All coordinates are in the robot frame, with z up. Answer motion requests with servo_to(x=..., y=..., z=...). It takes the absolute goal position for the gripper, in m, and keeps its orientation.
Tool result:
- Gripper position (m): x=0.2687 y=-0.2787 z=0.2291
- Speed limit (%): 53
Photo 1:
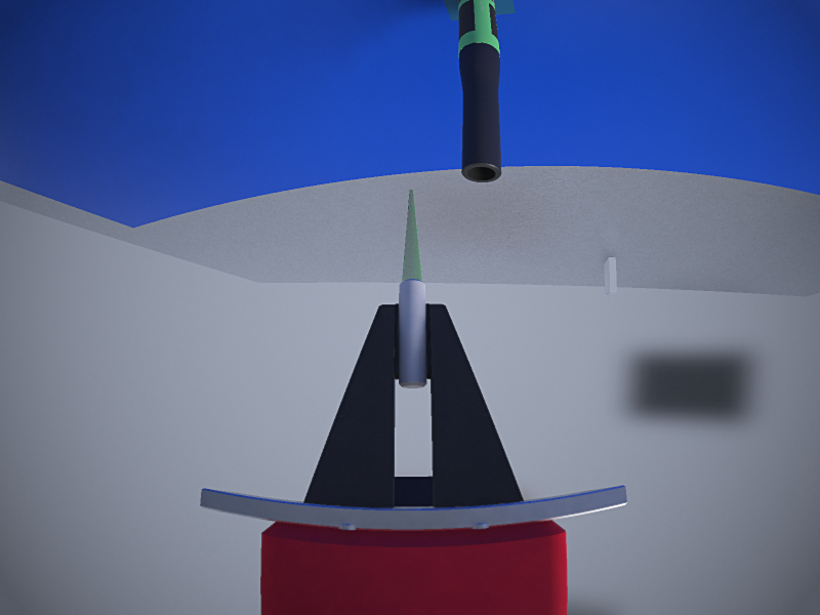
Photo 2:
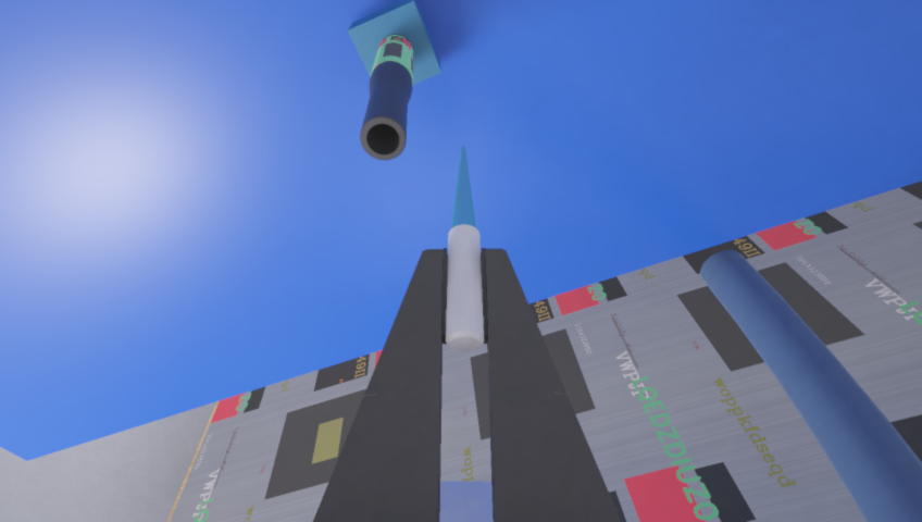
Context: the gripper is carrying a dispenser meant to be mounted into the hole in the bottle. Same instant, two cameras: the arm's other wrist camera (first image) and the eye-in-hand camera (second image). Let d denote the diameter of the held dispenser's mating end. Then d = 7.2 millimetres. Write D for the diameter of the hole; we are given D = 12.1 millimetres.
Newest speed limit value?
53%
